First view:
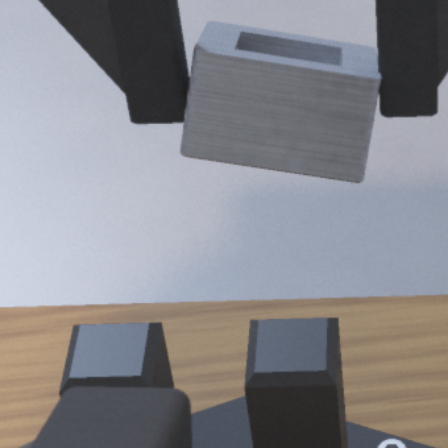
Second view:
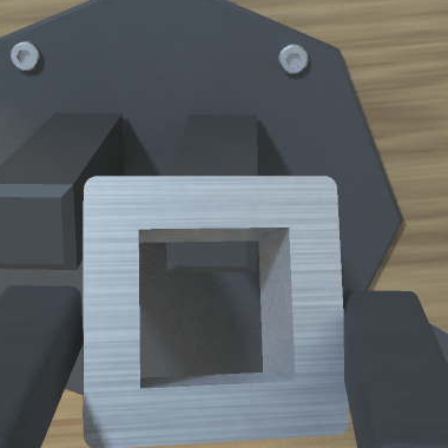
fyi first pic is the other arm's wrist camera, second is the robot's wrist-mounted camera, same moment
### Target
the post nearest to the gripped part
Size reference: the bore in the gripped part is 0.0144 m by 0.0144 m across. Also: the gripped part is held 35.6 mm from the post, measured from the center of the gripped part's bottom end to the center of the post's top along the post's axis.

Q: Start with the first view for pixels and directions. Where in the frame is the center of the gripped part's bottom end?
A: (275, 148)
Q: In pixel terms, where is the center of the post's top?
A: (291, 344)
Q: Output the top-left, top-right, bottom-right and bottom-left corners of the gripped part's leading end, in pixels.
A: (195, 115), (359, 140), (363, 184), (178, 156)
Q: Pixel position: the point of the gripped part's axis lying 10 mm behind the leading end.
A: (285, 78)
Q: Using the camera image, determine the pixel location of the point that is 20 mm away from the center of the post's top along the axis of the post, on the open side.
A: (281, 251)
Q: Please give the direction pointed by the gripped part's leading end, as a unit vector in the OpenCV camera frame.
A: [-0.17, 0.95, 0.25]
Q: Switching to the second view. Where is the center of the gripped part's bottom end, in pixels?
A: (196, 307)
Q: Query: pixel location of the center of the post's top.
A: (211, 233)
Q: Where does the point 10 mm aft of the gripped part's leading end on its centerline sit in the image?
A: (210, 306)
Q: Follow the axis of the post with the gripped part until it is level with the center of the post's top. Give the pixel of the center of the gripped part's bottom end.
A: (212, 203)
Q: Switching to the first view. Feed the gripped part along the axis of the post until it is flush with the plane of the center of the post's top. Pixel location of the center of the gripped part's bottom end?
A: (293, 322)
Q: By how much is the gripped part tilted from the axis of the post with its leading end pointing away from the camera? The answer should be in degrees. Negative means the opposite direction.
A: -25
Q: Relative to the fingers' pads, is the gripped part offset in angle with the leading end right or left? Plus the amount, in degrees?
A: 11° left
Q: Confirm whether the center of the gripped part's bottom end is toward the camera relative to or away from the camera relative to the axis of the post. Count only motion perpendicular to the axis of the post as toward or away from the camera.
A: Away
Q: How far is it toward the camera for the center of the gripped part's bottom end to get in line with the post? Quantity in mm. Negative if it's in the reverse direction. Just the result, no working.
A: +5
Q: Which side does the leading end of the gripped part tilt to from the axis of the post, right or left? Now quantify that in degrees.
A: 14° left
